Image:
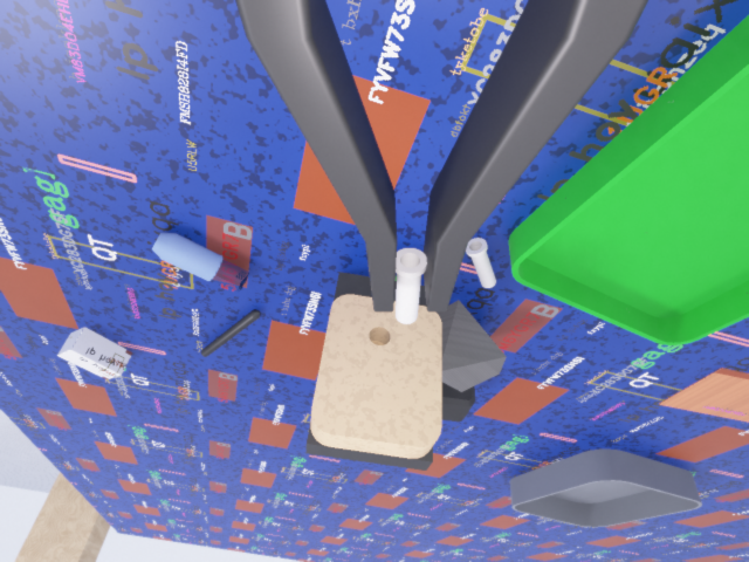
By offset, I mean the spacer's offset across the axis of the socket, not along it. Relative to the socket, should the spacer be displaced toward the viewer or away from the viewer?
Away from the viewer
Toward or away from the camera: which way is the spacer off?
Toward the camera
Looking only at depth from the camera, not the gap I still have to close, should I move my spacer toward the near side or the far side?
Toward the far side.
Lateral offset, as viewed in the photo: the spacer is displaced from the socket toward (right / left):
Right
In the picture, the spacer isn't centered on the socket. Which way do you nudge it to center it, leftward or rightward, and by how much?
Leftward, 7.2 mm
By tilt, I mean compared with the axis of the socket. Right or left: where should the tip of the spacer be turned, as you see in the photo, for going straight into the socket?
left
